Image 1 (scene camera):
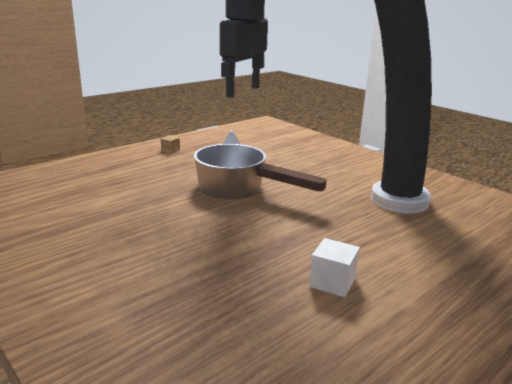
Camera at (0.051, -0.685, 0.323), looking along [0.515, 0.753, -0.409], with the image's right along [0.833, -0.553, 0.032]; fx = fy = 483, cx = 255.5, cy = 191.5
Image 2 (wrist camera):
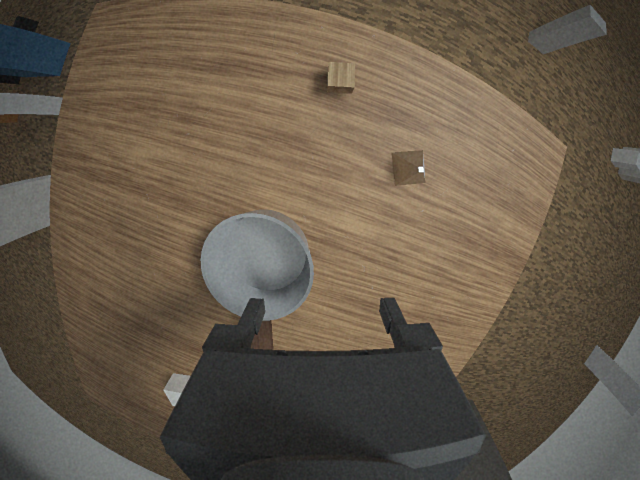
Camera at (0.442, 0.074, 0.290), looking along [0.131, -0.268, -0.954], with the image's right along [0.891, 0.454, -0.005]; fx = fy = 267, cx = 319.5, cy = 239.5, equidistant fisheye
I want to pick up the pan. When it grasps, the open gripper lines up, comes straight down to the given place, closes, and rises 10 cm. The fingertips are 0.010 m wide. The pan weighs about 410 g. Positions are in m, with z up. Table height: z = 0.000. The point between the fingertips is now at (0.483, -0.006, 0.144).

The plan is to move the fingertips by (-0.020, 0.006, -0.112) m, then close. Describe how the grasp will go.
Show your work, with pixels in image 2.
Open fingertips: (271, 234) and (344, 234)
Their height above the table: 0.032 m
Way in: clear.
The fingers overlap it by 0.023 m from their tips.
Width at the pads: 0.013 m
Once gripped, the pads press on it about 15° from head-on.
Weight: about 410 g
Center of mass: (261, 266), 0.060 m horizontally from the middle of where it's gripped
That's more twist than the pads can resist.
Answer: It swings in the fingers, since they grip too far from its center of mass.

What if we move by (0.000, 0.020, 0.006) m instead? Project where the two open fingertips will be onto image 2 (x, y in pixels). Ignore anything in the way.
(275, 285) and (399, 283)

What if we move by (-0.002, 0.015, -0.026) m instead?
(277, 269) and (380, 268)
